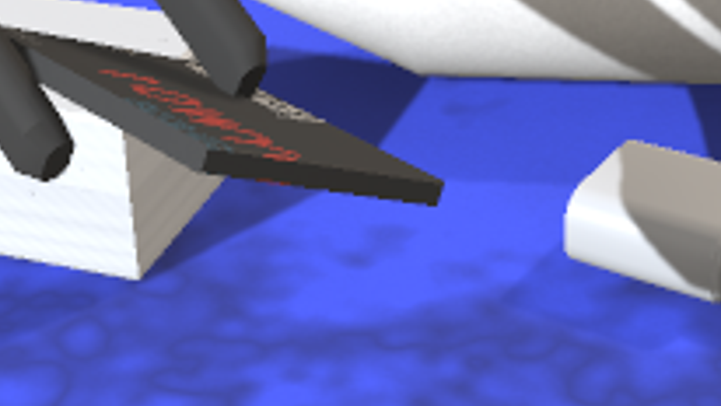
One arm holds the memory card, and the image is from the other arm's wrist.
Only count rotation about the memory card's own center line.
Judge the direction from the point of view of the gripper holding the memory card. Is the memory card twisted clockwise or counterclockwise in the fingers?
counterclockwise
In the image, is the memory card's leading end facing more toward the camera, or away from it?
toward
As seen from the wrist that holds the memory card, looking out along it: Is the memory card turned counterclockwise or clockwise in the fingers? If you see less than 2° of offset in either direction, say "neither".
counterclockwise
